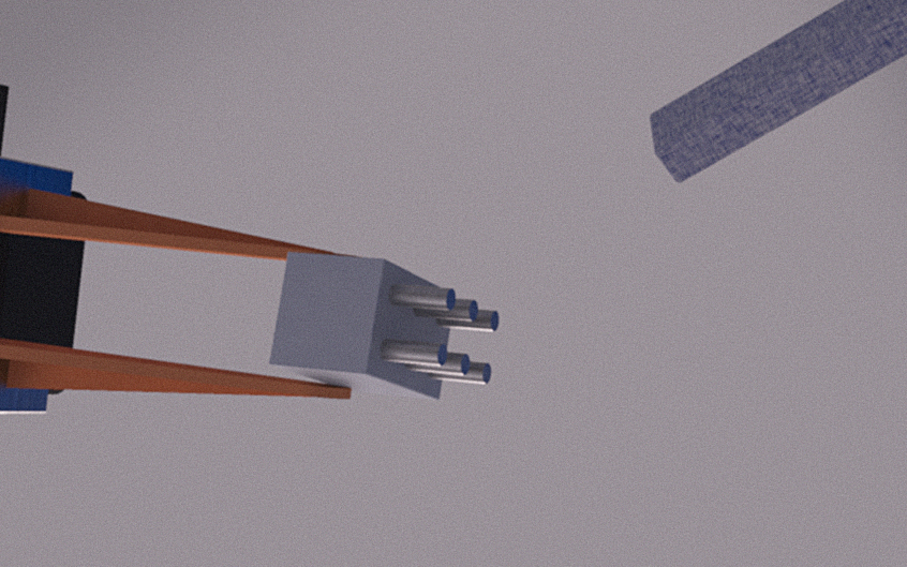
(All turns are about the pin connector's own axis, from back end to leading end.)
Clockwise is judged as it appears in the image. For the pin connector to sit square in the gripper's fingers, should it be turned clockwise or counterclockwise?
counterclockwise
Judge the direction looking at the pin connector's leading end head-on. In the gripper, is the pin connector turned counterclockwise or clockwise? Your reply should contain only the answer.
clockwise
